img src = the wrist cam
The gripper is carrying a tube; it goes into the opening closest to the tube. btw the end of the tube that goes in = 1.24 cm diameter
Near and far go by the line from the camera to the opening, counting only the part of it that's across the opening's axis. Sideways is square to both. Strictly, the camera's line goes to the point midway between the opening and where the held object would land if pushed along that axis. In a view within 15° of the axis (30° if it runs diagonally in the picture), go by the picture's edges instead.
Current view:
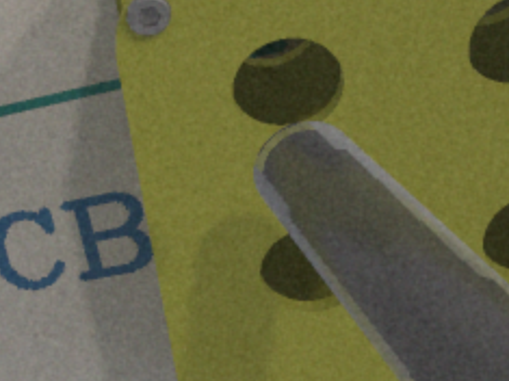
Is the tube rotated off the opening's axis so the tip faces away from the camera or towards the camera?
away

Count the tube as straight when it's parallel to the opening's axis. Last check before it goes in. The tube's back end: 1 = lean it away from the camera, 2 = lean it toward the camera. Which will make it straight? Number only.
1

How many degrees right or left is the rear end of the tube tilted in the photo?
9.0° right.

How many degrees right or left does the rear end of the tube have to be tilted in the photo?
9.0° left.
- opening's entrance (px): (287, 87)
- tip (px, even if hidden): (303, 166)
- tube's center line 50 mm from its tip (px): (438, 315)
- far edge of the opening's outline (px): (300, 132)
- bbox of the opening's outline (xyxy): [232, 38, 343, 134]
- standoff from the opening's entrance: 26.5 mm
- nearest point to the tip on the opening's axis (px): (310, 166)
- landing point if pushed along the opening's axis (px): (281, 87)
